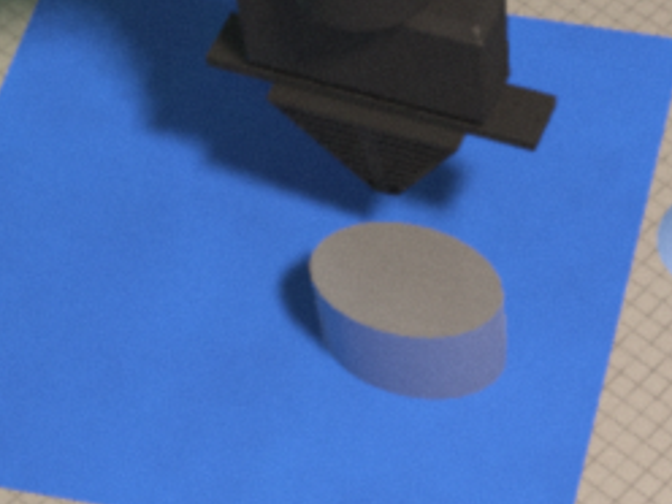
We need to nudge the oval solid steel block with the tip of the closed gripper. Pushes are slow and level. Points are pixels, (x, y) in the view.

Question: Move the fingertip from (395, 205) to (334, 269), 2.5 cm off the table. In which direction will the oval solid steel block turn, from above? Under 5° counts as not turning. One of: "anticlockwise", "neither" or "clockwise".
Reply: anticlockwise
